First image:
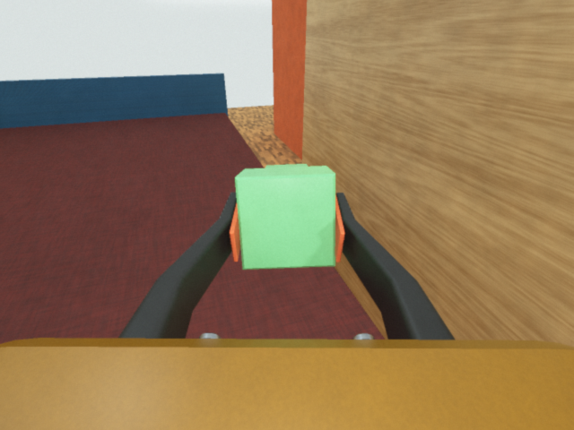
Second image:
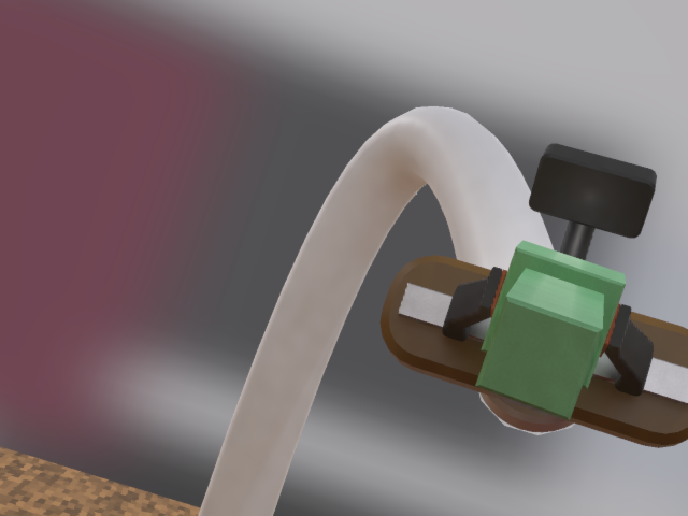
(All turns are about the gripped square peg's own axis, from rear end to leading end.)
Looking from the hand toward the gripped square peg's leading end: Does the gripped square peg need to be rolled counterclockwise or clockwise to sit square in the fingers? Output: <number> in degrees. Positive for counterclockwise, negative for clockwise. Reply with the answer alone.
-3
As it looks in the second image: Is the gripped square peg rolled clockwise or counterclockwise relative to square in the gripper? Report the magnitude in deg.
Clockwise, 3 degrees
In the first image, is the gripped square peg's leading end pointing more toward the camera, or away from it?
Away
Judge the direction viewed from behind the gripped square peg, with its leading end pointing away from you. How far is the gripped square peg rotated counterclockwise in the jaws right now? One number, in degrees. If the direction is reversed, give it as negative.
+3
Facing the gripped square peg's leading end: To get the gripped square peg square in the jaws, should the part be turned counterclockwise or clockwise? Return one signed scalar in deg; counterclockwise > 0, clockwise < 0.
+3
